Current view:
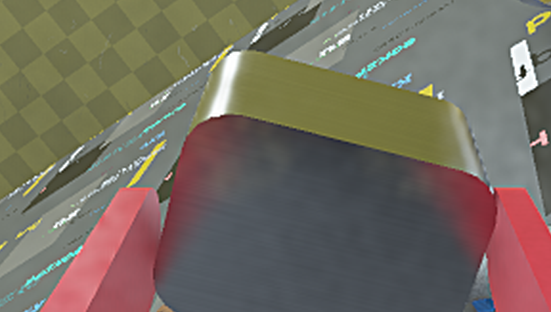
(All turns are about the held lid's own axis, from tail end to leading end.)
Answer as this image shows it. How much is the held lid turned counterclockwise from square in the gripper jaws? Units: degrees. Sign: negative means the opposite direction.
-15.3

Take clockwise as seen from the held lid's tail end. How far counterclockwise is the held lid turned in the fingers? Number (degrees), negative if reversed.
-15.3

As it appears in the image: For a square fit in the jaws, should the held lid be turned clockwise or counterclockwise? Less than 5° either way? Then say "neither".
Counterclockwise
